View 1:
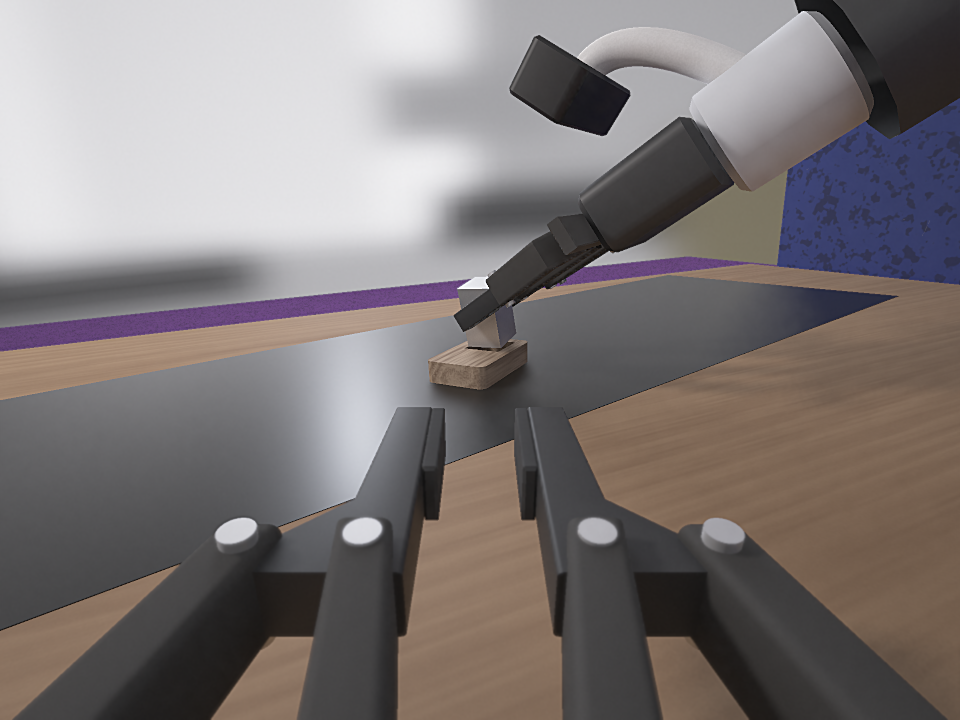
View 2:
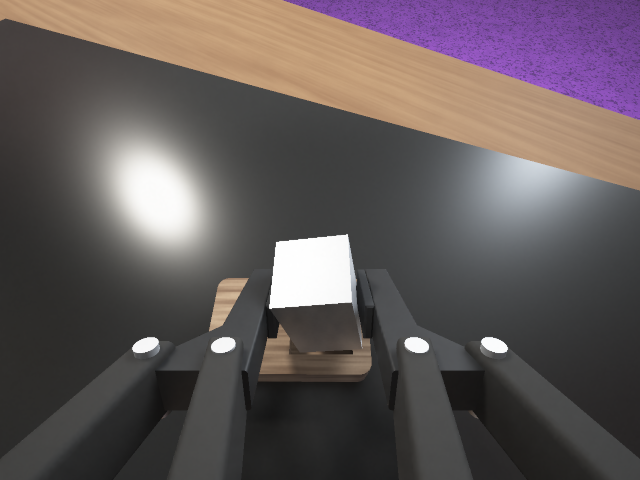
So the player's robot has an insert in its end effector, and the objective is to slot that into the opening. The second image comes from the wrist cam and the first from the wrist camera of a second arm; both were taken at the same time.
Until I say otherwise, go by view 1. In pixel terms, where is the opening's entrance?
(490, 345)
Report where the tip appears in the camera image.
(492, 339)
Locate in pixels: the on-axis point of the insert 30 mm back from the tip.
(483, 288)
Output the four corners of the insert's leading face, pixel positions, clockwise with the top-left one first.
(468, 346), (485, 332), (516, 333), (500, 348)
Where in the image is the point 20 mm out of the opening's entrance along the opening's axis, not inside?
(488, 309)
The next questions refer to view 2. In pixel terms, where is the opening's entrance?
(321, 323)
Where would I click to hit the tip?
(330, 321)
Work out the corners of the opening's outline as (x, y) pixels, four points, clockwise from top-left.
(292, 295), (349, 295), (352, 354), (288, 354)
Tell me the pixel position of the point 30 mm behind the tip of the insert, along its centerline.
(313, 275)
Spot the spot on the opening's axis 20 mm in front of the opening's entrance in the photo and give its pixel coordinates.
(321, 299)
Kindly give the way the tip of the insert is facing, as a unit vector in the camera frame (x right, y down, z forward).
[0.18, 0.59, 0.79]
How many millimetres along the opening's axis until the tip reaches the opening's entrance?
2.4 mm
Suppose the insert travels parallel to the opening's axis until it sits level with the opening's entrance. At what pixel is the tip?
(330, 323)
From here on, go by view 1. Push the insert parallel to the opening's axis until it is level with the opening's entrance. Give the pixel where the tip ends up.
(492, 344)
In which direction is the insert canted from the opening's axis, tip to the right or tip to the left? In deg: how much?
Right, 7°
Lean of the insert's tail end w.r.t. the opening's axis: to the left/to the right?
Left
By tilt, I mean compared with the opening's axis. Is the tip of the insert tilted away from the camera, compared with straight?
Yes
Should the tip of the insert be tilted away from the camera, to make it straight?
No
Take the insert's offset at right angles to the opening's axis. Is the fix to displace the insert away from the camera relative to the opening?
No
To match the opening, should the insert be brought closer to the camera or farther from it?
Closer
